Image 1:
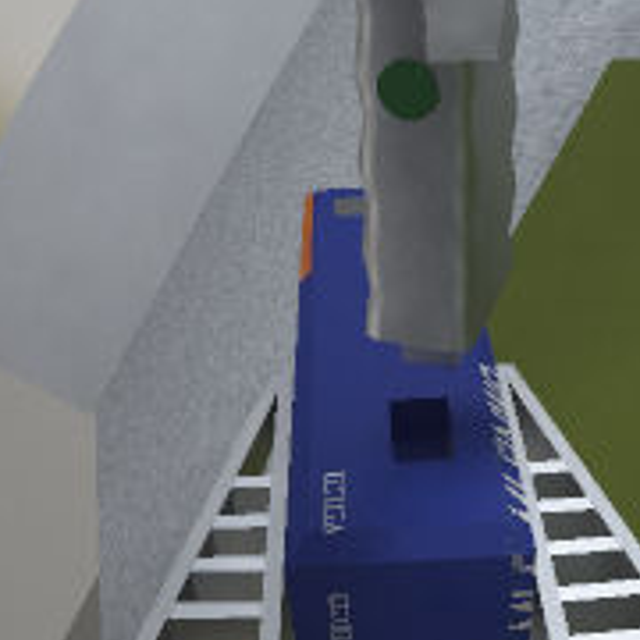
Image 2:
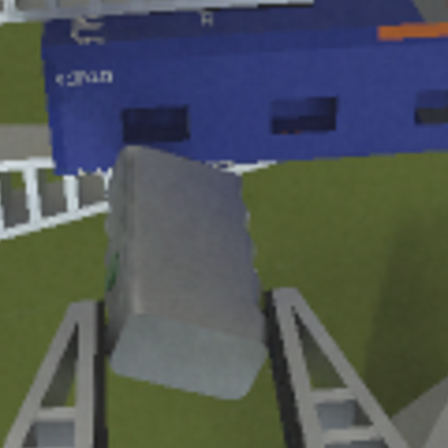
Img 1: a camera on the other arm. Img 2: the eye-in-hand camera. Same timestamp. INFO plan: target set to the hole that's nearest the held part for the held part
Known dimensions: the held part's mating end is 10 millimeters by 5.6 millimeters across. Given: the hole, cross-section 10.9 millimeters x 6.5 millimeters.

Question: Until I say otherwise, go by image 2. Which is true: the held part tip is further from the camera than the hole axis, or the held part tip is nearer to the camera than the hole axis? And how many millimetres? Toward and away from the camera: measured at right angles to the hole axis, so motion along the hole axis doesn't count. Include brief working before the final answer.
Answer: Image 2: tip at (172, 169), hole at (156, 125)
Image 1: tip at (444, 340), hole at (421, 428)
Let g be the gap along the axis, d the offset away from image 2's camera, and s the offset to the right in image 2
s ≈ 2.0 mm
In image 2 it looks 7.1 mm out along the axis: 0.49 g + 0.87 d - 0.01 s = 7.1
In image 1 it looks 9.1 mm out along the axis: 0.79 g + 0.06 d + 0.62 s = 9.1
Solving: g = 9.7 mm, d = 2.7 mm
Answer: Further, 2.7 mm
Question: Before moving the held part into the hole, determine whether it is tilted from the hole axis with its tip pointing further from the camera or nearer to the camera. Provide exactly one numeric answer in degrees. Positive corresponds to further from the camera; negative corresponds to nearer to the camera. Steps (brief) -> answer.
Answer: If it were straight, the held part would be seen about 31° from end-on
It's seen about 31° from end-on
Its rear end leans 31 - 31 = 0°
Answer: 0
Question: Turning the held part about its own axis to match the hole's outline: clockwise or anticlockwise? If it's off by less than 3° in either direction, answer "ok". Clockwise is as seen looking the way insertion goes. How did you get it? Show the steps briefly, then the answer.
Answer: Across its tip, its midline runs from (143, 161) to (201, 177)
Matched to the hole, that would run from (142, 171) to (203, 167)
So it's rolled about 22° clockwise
Answer: Anticlockwise
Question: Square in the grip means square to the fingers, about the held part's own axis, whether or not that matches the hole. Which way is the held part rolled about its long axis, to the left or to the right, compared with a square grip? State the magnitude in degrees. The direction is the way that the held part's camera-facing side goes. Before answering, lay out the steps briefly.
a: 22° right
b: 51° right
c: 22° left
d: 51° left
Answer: Across its tip, its midline runs from (143, 161) to (201, 177)
Square in the fingers, that would run from (142, 171) to (203, 167)
So it's rolled about 22° to the right
Answer: a
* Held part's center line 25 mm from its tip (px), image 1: (442, 113)
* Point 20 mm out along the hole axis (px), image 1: (419, 265)
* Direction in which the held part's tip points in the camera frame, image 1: [0.04, 0.90, 0.44]
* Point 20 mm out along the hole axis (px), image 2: (161, 191)
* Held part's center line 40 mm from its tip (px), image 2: (186, 333)
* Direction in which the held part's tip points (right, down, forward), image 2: [-0.01, -0.48, 0.88]
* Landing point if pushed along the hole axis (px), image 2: (169, 137)
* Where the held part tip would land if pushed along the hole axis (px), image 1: (443, 415)
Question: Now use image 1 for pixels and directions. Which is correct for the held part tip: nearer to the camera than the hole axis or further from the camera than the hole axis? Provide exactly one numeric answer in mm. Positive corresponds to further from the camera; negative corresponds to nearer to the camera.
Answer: +2.2
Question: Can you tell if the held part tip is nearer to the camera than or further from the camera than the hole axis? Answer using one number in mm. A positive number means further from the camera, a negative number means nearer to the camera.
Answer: +2.2
